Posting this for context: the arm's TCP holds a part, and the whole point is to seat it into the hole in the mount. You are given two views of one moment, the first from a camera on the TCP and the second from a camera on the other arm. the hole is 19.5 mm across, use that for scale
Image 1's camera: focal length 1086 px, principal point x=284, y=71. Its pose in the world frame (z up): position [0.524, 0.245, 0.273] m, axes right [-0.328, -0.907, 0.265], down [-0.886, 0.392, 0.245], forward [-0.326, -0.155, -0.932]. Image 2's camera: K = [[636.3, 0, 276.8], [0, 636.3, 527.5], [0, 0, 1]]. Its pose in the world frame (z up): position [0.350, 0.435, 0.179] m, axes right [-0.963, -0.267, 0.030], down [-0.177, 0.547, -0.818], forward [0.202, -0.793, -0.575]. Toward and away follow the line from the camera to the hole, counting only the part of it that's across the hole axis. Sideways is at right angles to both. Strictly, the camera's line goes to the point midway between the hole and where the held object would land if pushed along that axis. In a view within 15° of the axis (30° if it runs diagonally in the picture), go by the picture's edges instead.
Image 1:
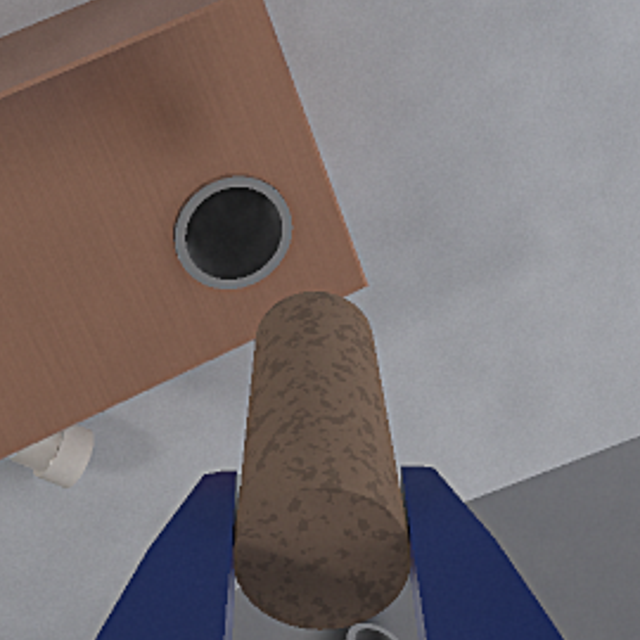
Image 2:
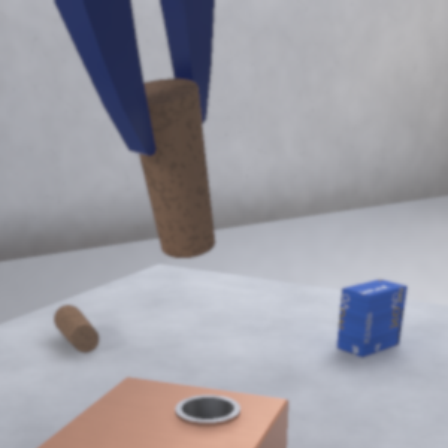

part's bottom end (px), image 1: x=314, y=343
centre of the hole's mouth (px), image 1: x=234, y=233
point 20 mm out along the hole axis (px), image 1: x=259, y=277
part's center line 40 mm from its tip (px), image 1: x=321, y=545
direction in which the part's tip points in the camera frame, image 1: [0.01, -0.33, 0.94]
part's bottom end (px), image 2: x=188, y=244
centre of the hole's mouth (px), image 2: x=208, y=407
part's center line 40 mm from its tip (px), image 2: x=163, y=100
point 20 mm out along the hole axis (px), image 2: x=206, y=354
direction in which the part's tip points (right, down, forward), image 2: [0.06, 0.63, 0.77]
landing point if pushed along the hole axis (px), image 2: x=195, y=404
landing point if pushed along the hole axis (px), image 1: x=232, y=207
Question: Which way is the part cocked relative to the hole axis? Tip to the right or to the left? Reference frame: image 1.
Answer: right
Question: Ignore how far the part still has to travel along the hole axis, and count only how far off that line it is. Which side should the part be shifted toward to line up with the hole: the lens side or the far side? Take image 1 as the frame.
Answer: the far side
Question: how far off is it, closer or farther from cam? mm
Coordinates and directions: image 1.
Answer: closer, 5.0 mm
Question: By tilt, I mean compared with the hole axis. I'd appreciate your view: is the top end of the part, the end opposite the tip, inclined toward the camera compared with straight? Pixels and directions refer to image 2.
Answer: Yes
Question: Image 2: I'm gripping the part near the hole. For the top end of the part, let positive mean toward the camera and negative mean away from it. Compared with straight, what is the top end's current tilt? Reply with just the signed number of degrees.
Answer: 15
